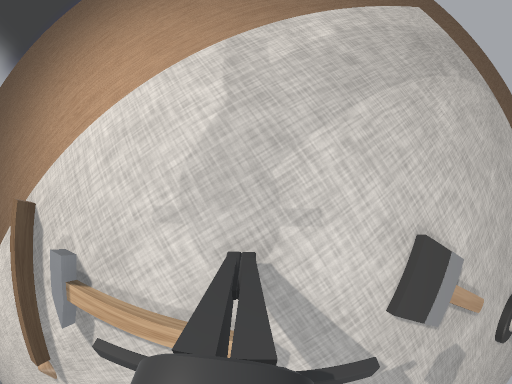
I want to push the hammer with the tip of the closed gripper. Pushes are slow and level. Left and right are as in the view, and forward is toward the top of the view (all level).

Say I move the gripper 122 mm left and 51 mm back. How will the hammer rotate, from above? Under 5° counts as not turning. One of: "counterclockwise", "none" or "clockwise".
clockwise

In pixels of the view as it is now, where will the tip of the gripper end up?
(100, 301)

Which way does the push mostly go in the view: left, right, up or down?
left

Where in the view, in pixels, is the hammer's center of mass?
(71, 288)
